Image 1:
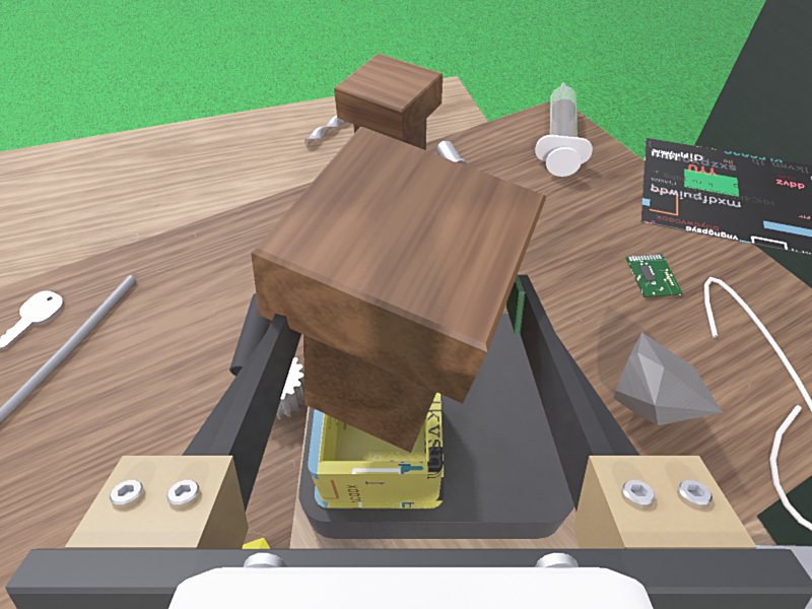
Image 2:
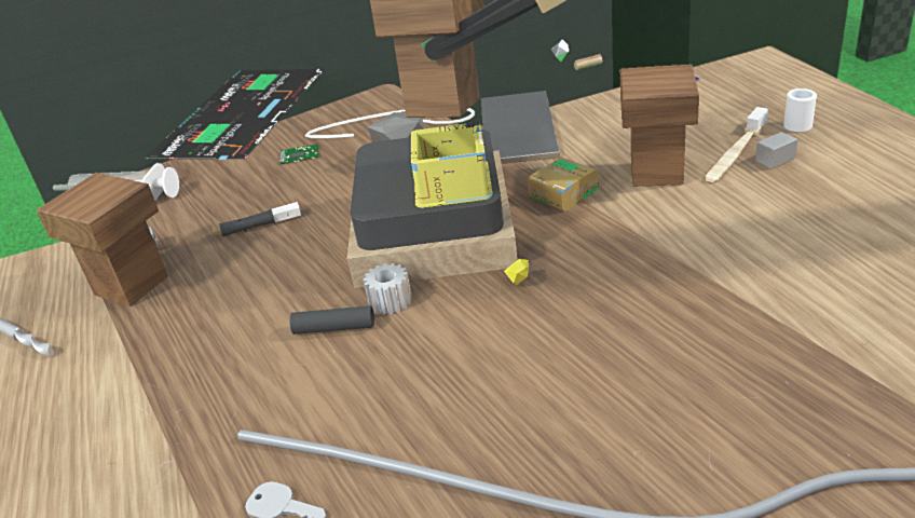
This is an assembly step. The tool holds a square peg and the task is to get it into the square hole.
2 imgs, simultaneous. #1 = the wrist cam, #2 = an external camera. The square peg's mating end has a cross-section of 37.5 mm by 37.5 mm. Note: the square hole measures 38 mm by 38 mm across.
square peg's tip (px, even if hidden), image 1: (380, 383)
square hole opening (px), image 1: (377, 411)
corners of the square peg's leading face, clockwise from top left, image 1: (356, 325), (446, 363), (409, 450), (308, 404)
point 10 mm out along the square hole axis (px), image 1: (376, 399)
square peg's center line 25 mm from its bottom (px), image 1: (389, 343)
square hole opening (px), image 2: (446, 142)
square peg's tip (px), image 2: (443, 108)
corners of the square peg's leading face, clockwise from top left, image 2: (407, 117), (428, 100), (478, 99), (459, 117)
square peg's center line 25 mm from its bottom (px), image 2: (438, 70)
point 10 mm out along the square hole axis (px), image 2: (444, 128)
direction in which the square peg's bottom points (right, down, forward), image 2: [0.13, 0.88, 0.45]
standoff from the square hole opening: 0.0235 m
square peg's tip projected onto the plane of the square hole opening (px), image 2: (448, 140)
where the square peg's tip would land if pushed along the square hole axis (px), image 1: (383, 414)
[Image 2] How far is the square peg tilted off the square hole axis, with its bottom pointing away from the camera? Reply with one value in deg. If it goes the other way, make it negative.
-8.3
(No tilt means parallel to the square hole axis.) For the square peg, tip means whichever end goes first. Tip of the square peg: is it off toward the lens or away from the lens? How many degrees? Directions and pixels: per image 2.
Toward the lens, 8.3°
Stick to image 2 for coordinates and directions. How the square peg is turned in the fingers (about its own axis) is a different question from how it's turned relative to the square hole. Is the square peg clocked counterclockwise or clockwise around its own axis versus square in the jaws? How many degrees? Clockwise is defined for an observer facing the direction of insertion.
22.2° clockwise
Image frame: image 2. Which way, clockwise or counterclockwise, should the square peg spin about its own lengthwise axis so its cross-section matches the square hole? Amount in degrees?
22.2° counterclockwise
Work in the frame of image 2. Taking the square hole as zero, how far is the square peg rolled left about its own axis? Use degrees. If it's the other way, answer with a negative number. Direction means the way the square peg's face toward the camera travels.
22.2
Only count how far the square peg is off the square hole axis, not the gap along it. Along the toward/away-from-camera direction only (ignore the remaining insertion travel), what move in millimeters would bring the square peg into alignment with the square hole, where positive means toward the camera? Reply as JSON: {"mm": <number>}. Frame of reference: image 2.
{"mm": 2.3}
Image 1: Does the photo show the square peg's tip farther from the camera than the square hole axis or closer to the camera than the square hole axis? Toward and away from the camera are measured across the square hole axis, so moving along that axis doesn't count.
closer
